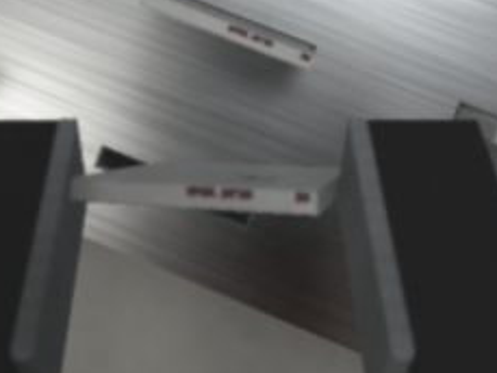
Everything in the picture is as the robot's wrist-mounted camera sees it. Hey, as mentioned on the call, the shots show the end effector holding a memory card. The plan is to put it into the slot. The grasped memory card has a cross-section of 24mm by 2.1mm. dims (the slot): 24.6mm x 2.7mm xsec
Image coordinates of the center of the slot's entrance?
(173, 187)
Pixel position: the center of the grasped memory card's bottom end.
(256, 172)
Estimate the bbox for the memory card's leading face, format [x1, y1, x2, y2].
[167, 160, 349, 185]
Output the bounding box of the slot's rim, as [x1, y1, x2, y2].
[97, 148, 252, 226]
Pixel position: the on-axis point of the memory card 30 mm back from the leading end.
(192, 194)
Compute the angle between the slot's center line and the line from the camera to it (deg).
15°
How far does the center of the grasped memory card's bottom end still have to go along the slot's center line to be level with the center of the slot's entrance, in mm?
Can't tell exactly when looking along the axis: probably 13 to 27 mm. A side view would settle it.
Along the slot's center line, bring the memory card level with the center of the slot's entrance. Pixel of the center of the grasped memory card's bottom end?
(259, 148)
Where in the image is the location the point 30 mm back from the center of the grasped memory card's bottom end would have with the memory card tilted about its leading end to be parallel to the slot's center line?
(247, 241)
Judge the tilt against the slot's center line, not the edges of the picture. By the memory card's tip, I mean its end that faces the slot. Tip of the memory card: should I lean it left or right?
Left.
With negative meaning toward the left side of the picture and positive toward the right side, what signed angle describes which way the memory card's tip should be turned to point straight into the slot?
-10°
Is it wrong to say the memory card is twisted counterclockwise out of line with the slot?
No
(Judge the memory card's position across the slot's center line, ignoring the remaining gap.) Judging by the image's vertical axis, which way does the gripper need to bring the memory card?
Down
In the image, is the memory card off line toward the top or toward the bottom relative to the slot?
Toward the top
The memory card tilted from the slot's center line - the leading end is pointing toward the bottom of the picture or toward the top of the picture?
Down
